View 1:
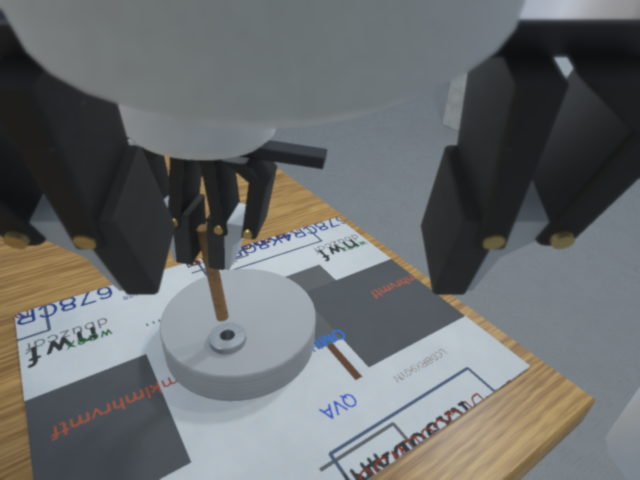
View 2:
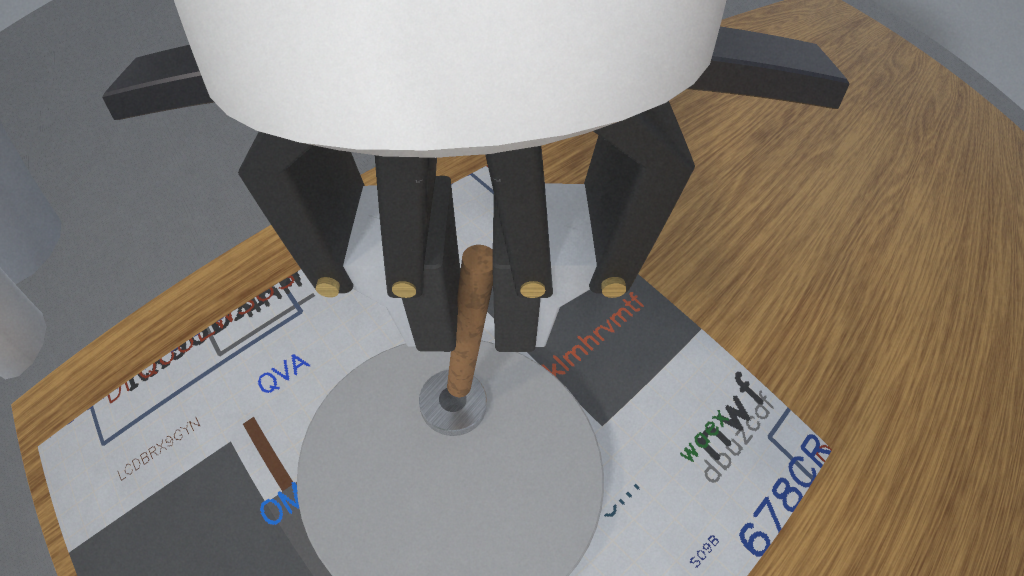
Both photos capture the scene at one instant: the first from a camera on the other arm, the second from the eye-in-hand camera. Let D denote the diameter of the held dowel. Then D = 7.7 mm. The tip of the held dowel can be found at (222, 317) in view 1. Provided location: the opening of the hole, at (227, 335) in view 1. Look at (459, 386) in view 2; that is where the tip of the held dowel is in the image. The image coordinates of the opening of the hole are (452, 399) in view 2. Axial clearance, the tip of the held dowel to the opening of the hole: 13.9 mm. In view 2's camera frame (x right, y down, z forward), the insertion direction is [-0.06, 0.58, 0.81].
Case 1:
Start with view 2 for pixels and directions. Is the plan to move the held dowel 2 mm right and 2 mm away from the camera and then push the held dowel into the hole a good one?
No. That move goes the wrong way. Swing the held dowel's rear end 4.9° left, pivoting on its leading end. Move the held dowel 2 mm left and 2 mm away from the camera. Then slide it straight in.
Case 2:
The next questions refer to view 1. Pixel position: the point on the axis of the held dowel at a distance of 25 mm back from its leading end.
(215, 286)
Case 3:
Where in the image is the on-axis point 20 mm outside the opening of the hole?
(225, 312)
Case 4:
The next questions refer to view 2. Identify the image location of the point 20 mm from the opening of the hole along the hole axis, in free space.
(450, 374)
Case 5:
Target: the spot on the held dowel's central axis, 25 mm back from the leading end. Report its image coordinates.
(465, 349)
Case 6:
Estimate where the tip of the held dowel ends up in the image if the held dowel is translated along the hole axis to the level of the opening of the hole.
(459, 403)
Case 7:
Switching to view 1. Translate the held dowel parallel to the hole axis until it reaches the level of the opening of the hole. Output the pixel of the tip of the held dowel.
(224, 333)
